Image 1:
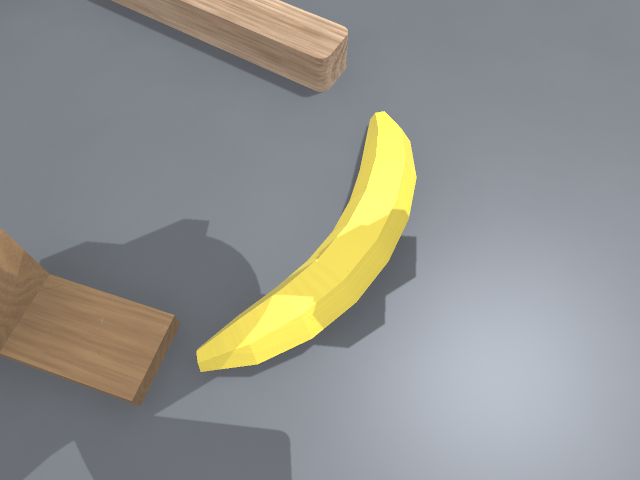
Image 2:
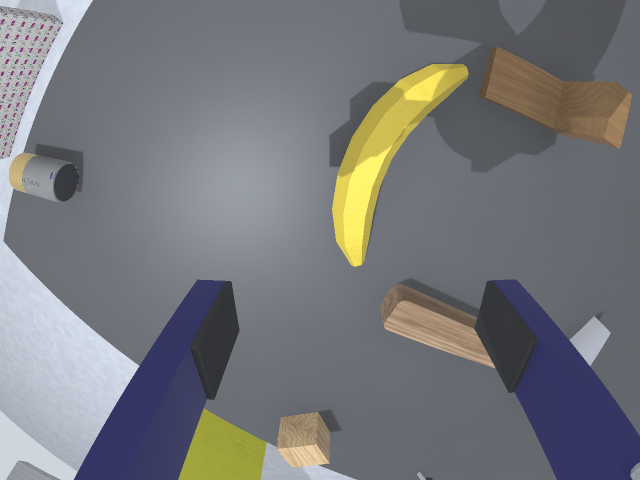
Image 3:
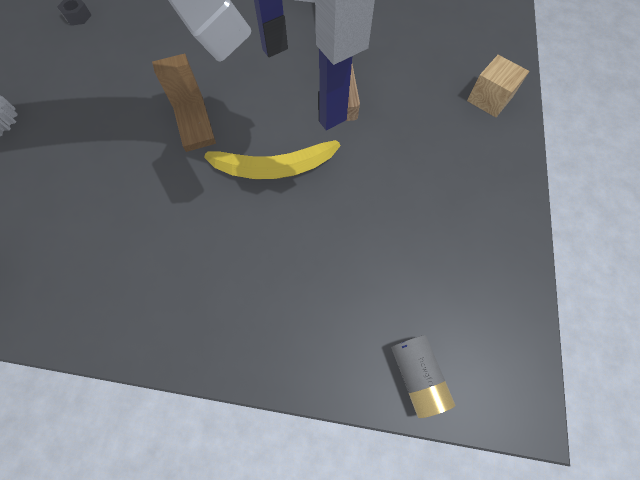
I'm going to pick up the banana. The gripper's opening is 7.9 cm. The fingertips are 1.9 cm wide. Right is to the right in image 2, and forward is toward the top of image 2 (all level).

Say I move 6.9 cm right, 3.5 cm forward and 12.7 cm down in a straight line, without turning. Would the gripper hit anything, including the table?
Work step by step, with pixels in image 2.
Path of the gripper's tip: (362, 309) to (449, 151)
Height above the table: 12.7 cm to 0.1 cm
After 12.1 cm, a finger hits the banana at (376, 151).
Answer: Yes.
